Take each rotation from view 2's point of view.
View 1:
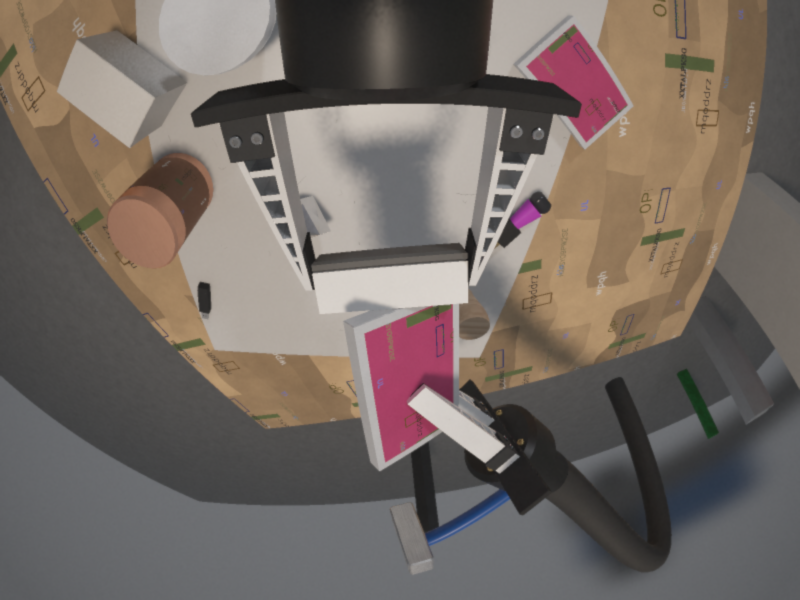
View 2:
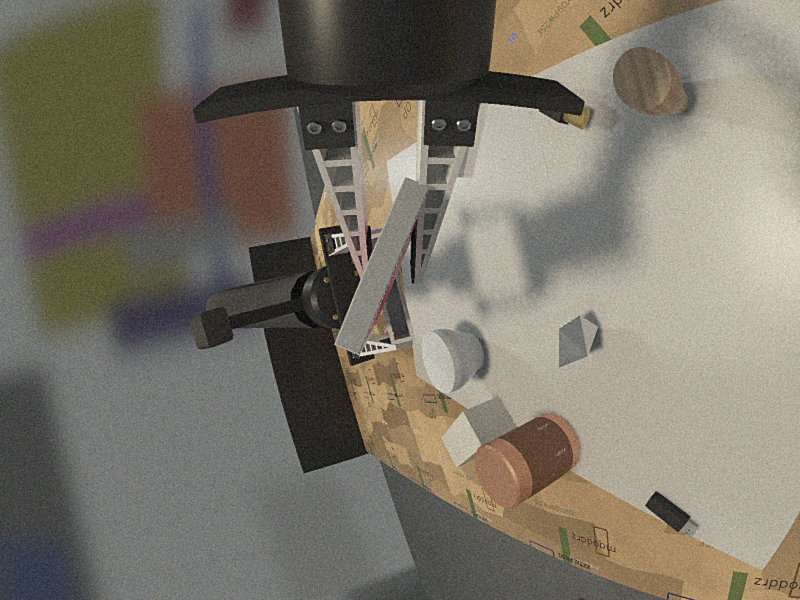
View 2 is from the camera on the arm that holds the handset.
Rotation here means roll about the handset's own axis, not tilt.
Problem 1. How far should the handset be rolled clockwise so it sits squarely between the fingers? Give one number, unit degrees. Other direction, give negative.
-24
